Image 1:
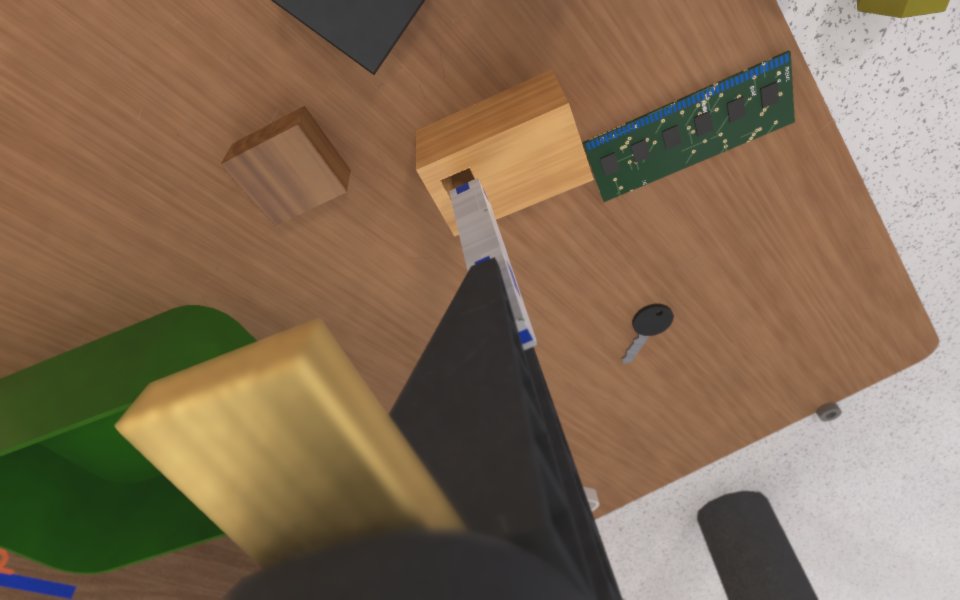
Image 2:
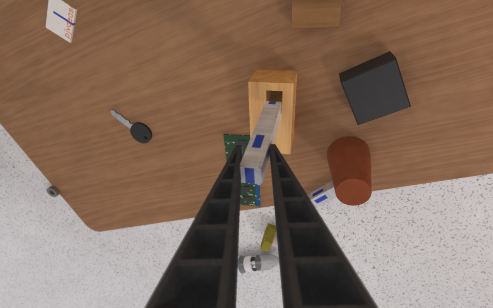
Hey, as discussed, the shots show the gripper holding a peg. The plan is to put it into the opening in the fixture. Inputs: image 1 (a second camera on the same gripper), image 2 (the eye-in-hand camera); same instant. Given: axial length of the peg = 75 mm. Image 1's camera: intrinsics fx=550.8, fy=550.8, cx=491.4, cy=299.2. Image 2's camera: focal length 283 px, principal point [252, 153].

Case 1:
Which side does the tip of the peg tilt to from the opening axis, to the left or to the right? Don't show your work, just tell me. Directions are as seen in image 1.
left
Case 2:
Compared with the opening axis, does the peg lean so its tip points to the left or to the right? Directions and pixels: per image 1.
left
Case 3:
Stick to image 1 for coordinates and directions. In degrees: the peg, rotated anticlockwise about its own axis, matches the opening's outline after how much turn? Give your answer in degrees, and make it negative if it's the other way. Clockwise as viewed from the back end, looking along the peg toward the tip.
0
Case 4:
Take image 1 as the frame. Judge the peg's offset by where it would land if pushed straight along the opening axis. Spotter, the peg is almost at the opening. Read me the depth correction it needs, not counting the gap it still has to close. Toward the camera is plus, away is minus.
-2 mm
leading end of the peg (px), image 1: [469, 196]
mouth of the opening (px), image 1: [461, 187]
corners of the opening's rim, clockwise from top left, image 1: [440, 180], [469, 168], [481, 193], [454, 205]
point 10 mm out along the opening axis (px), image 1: [463, 201]
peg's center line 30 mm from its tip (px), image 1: [482, 242]
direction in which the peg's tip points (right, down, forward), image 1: [-0.17, -0.64, 0.75]
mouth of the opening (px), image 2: [274, 98]
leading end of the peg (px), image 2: [273, 108]
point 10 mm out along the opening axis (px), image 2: [272, 103]
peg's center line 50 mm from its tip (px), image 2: [260, 147]
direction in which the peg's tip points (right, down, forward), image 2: [0.21, -0.58, 0.79]
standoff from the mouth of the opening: 11 mm
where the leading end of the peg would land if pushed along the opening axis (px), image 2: [275, 102]
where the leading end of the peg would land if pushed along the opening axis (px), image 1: [467, 181]
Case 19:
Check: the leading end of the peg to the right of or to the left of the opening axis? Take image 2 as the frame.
right
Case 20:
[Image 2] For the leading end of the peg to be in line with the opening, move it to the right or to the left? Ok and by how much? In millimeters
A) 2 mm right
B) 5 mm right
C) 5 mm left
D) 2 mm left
D
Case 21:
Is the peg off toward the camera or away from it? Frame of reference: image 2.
away
